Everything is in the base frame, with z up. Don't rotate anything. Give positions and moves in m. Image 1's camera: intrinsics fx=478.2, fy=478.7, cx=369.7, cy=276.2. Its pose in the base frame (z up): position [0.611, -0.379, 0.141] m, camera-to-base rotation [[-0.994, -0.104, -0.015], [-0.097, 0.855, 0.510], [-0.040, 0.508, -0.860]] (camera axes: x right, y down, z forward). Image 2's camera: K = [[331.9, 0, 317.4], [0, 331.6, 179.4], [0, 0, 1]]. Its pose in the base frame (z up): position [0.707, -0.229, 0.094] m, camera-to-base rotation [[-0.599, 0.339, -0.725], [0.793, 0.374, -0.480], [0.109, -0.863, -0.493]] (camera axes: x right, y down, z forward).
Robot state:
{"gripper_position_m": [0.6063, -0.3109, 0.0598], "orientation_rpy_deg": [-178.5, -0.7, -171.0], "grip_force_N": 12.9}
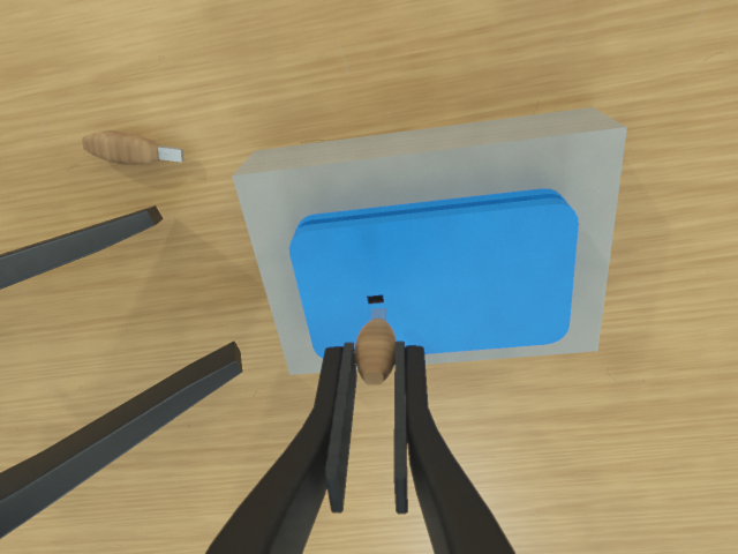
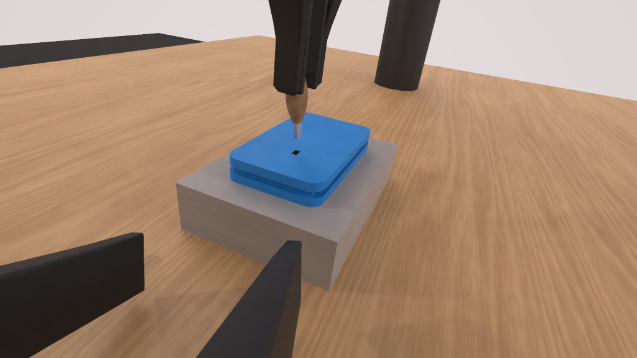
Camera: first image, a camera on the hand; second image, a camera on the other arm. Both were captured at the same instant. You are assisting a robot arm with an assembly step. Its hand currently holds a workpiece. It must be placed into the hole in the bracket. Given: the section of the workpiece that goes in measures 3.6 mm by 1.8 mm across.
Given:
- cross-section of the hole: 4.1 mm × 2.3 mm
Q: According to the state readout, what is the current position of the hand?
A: [0.6063, -0.3109, 0.0598]
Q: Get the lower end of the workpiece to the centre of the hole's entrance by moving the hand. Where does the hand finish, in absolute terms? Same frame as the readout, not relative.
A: [0.6074, -0.3103, 0.0535]
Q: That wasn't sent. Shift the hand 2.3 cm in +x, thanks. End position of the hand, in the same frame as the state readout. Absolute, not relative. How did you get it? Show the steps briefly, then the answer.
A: Now at [0.6063, -0.3109, 0.0598]
Move by [0.0230, 0.0000, 0.0000]
x: 0.6063 + 0.0230 = 0.6293
y: -0.3109 + 0.0000 = -0.3109
z: 0.0598 + 0.0000 = 0.0598
Answer: [0.6293, -0.3109, 0.0598]
